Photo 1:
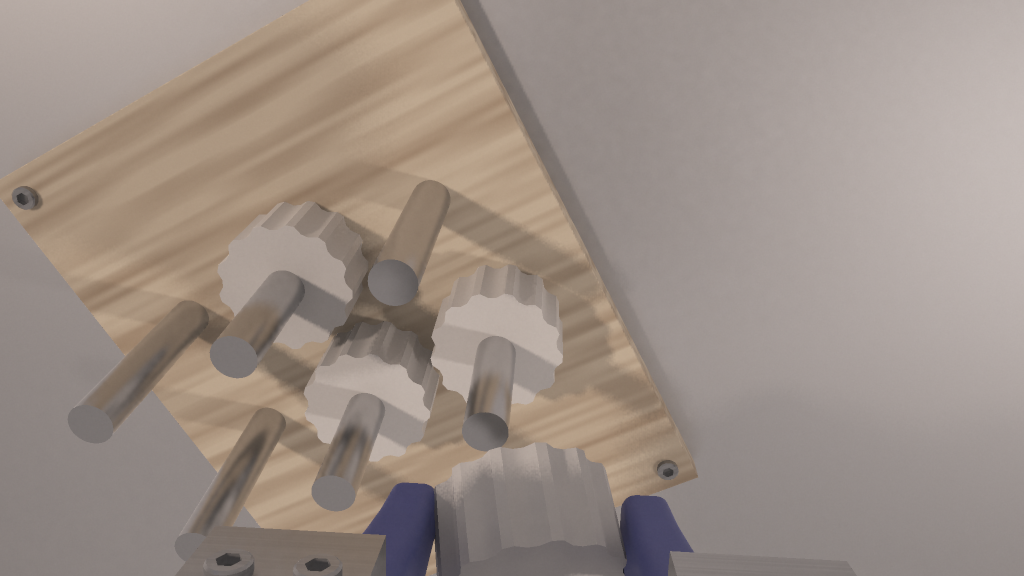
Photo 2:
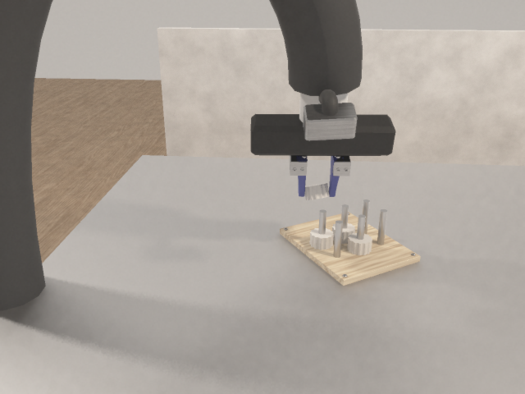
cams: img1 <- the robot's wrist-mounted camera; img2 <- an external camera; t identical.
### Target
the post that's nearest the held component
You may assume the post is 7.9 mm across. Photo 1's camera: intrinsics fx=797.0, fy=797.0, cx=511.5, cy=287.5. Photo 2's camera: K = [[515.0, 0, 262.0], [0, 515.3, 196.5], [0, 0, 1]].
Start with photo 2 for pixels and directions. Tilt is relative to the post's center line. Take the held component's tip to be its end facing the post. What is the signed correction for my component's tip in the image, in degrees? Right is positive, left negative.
-13°

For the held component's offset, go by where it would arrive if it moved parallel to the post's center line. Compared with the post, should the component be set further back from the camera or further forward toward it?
Further back

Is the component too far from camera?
No

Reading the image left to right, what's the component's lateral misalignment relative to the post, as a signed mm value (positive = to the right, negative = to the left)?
-6.5 mm

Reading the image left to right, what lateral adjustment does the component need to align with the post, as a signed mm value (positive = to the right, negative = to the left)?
+6.5 mm

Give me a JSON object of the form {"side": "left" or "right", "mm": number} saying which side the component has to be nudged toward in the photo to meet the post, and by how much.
{"side": "right", "mm": 6.5}

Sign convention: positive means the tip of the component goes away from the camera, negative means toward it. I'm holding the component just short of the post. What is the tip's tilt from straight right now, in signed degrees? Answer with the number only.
-19

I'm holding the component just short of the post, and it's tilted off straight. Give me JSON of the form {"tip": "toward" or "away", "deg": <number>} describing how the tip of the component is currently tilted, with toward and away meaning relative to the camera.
{"tip": "toward", "deg": 19}

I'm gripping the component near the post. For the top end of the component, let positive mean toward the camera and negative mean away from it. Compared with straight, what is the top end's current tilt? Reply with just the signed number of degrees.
-19
